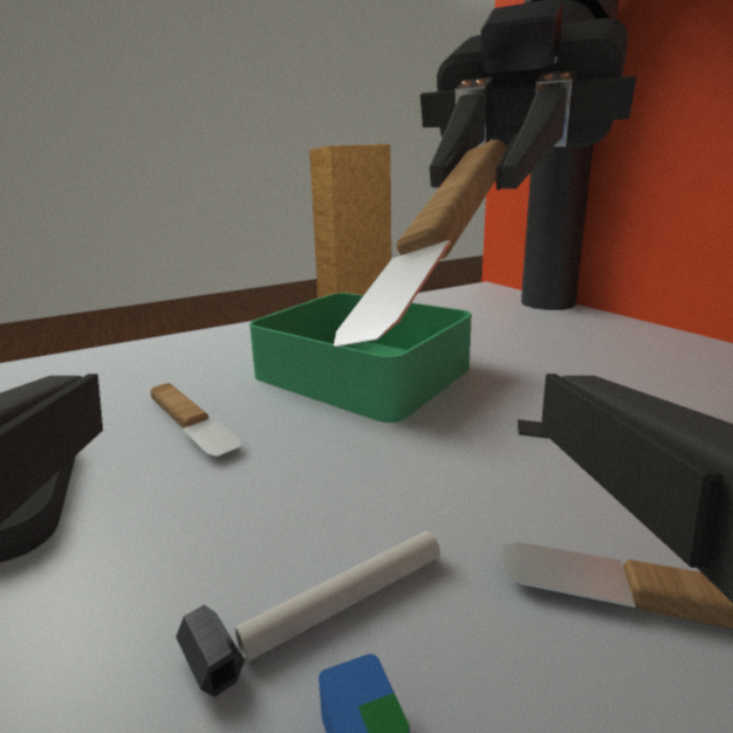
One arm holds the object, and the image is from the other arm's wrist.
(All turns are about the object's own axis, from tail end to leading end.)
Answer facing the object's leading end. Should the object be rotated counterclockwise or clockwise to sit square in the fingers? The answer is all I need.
clockwise
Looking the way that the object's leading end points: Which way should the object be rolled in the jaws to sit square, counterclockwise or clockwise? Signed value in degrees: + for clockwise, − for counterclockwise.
-25
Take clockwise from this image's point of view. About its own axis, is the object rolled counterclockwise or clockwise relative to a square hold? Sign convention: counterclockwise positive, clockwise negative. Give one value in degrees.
25
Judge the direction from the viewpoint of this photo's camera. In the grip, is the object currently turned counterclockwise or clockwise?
counterclockwise
